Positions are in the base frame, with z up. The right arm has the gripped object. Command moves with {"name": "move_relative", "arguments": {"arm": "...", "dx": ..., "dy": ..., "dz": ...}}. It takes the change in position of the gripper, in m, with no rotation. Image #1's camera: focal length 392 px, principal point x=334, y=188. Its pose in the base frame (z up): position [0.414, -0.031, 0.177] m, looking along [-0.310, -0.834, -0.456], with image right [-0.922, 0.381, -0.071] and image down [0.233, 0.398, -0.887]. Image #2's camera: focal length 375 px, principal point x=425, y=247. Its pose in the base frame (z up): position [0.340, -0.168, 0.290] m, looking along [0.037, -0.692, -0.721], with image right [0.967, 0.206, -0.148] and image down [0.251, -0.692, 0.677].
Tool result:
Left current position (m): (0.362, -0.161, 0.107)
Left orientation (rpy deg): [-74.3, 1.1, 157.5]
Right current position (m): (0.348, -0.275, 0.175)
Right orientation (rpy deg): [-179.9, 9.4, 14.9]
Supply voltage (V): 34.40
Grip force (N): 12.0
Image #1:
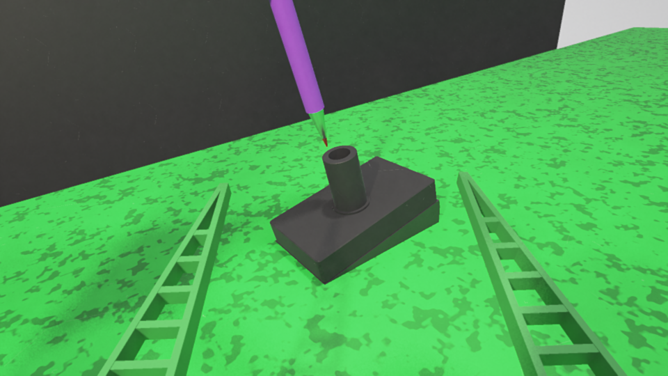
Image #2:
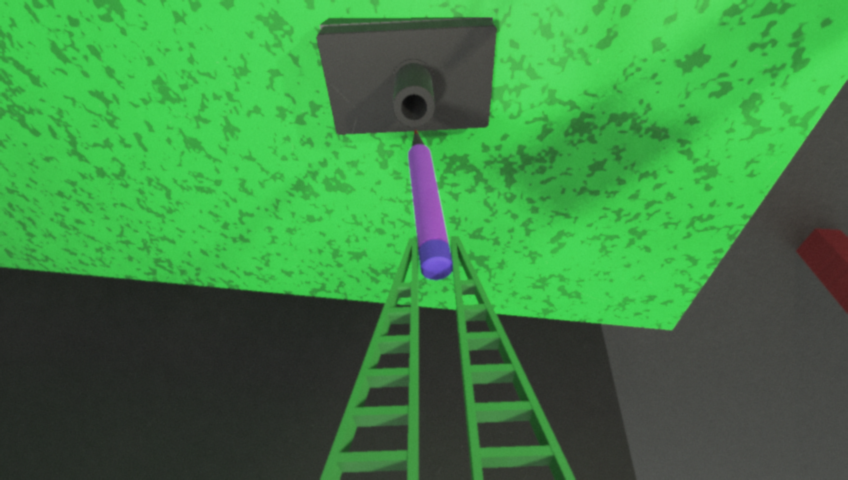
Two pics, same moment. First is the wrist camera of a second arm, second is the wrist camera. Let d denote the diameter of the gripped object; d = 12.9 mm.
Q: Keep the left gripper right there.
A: {"name": "move_relative", "arguments": {"arm": "left", "dx": 0.000, "dy": 0.000, "dz": 0.000}}

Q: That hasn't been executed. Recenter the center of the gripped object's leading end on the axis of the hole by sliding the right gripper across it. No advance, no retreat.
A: {"name": "move_relative", "arguments": {"arm": "right", "dx": -0.004, "dy": 0.013, "dz": 0.000}}
